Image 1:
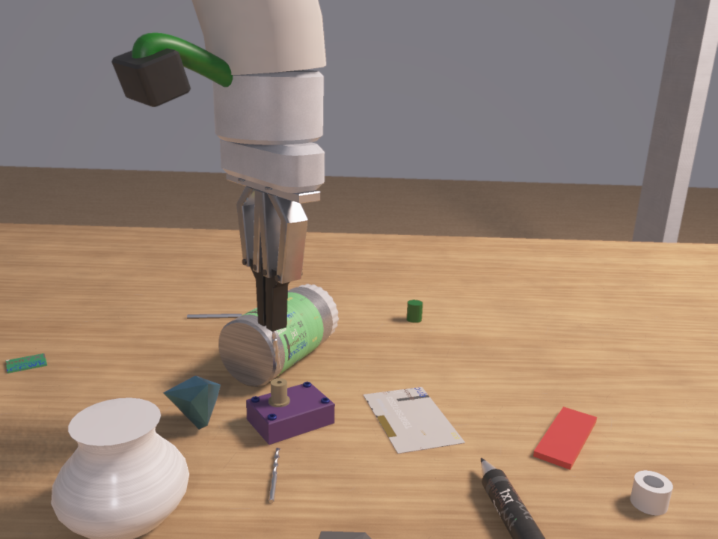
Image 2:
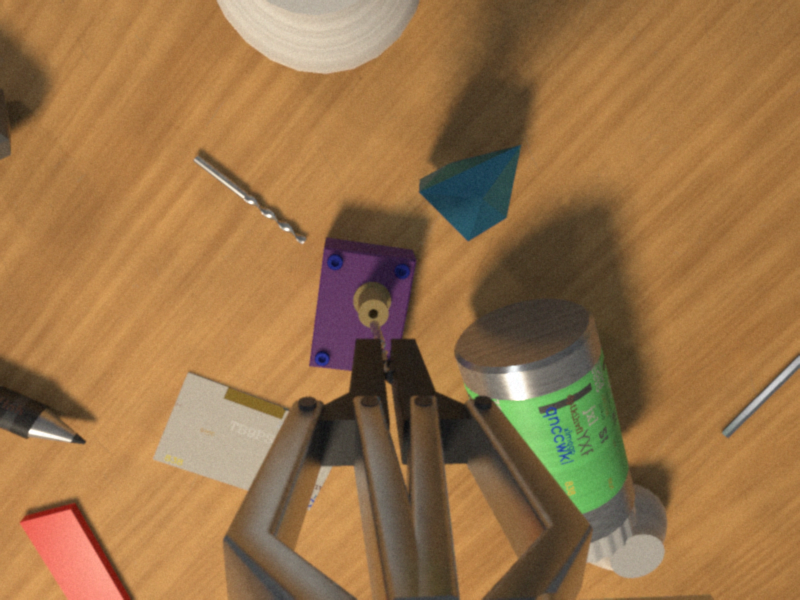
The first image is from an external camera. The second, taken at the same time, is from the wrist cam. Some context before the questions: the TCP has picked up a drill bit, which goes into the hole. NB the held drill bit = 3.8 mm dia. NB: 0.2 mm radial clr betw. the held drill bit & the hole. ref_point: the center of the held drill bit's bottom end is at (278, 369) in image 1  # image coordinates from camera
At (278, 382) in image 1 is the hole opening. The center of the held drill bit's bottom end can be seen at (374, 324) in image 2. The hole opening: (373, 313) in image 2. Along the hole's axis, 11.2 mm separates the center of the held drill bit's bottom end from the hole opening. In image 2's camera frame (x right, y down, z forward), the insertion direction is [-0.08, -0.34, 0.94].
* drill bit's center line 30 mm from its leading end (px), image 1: (273, 333)
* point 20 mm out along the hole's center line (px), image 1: (278, 358)
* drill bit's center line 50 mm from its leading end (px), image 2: (387, 370)
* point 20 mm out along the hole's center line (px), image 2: (375, 333)
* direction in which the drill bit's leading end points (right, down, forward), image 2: [-0.13, -0.23, 0.96]
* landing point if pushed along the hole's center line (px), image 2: (373, 314)
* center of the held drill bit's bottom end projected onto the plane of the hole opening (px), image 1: (279, 382)
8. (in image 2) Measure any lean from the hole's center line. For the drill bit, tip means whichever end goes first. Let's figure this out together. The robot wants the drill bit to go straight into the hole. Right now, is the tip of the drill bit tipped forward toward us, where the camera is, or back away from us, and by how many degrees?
Back away from us, 6 degrees.
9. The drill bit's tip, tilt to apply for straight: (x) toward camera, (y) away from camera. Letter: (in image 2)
x
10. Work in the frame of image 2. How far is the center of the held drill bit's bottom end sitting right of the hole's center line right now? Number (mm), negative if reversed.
0
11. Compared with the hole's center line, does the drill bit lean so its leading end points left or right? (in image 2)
left
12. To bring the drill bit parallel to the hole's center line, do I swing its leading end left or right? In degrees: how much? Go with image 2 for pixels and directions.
right, 3°
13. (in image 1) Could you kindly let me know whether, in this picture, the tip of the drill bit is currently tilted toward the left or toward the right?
The tip is tilted toward the right.
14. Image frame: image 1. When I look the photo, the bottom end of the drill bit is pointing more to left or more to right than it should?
right
